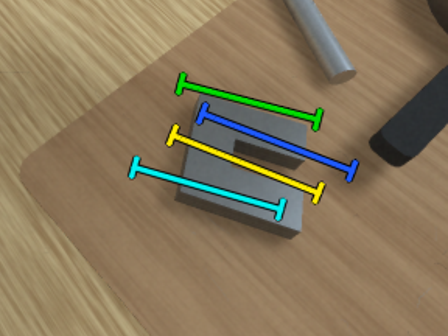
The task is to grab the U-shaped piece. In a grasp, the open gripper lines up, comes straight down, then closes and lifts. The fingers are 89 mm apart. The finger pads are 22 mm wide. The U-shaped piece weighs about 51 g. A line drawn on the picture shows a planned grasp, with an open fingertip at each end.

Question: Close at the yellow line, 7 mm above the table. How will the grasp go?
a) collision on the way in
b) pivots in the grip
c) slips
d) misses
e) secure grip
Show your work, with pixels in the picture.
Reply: Open fingertips: (172, 135) and (318, 193)
Way in: clear.
The fingers overlap it by 8 mm from their tips.
Width at the pads: 68 mm
Once gripped, the pads press on it about 5° from head-on.
Weight: about 51 g
Center of mass: (238, 160), 6 mm horizontally from the middle of where it's gripped
The pads can hold that.
Answer: e
